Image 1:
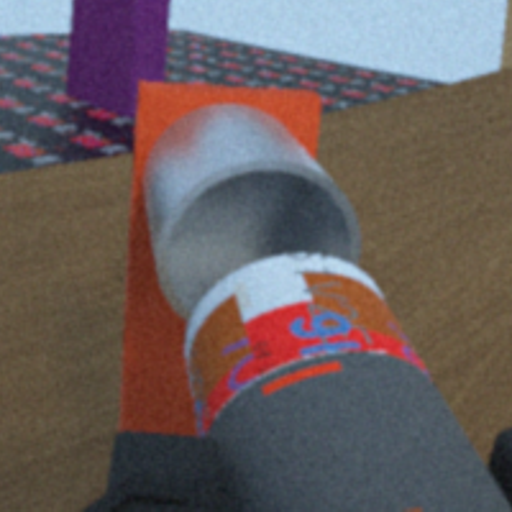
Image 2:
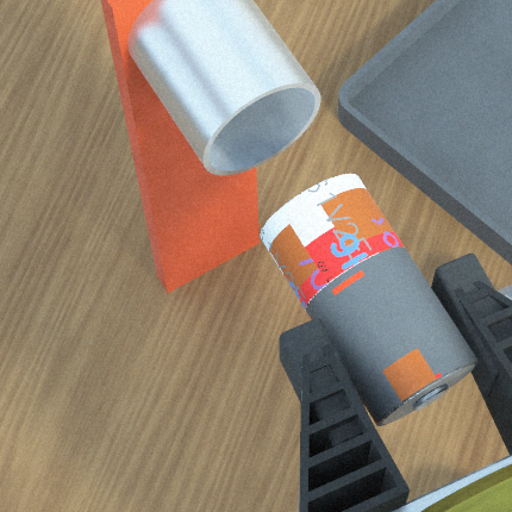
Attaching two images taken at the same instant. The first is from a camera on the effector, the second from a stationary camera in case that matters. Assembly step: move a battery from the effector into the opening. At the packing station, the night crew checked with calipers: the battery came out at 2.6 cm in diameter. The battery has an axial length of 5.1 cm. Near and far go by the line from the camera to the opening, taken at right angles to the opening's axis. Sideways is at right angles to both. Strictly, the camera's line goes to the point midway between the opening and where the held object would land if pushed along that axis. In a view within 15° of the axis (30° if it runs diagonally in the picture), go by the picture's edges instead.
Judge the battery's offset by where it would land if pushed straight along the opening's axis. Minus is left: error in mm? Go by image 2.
-1.2 mm
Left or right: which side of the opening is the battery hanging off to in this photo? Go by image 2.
left
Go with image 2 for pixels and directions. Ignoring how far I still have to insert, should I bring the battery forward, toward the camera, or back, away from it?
I should bring it forward.
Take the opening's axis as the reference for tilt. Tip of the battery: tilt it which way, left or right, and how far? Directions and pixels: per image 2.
2° to the left
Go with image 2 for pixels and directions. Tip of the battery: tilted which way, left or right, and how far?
2° to the right
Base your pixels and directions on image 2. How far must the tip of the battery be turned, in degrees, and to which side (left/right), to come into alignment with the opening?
2 degrees, left
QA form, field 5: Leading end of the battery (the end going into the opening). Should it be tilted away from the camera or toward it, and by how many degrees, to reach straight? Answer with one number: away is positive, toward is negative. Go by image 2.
6°
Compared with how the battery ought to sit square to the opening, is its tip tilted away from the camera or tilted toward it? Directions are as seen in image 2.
Toward it
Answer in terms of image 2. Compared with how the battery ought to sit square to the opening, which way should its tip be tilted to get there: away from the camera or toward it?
Away from the camera
